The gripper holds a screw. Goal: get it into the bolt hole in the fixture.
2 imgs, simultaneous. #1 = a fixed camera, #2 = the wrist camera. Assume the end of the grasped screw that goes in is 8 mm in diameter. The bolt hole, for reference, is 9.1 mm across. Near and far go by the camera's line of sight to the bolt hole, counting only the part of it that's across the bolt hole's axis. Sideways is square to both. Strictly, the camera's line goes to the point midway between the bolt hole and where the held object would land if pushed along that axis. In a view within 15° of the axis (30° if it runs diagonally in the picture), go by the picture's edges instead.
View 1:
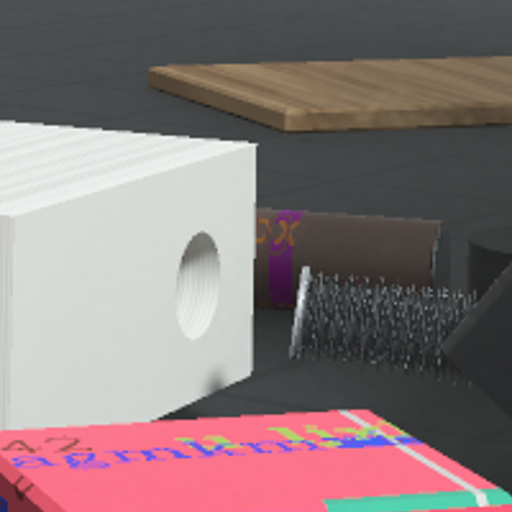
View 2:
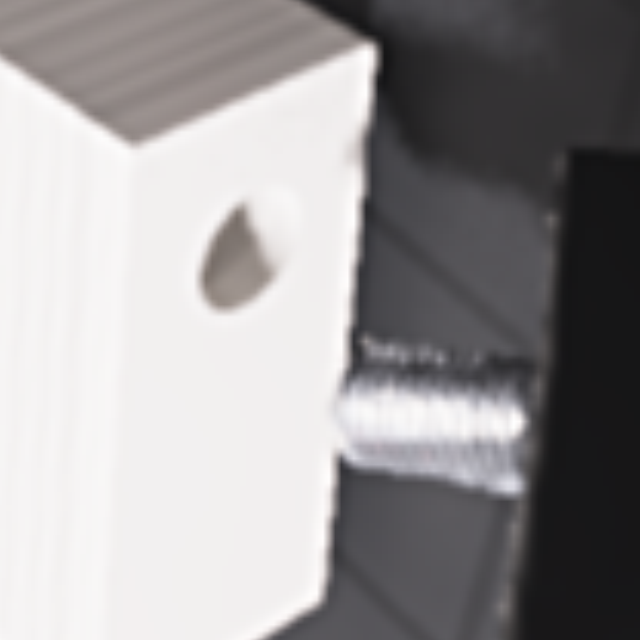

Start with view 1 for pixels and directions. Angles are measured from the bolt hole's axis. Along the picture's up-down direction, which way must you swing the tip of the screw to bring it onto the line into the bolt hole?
Downward

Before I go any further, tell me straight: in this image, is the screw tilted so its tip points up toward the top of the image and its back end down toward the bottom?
Yes

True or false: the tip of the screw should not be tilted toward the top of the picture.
True

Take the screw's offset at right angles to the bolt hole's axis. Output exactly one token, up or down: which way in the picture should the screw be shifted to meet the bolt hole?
up

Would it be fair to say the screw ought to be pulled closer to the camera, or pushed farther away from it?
pushed

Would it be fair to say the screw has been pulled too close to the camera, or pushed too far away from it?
pulled

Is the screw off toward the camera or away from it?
toward

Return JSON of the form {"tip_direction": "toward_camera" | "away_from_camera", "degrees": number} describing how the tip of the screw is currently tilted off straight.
{"tip_direction": "toward_camera", "degrees": 22}

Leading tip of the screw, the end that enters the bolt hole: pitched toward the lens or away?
Toward the lens
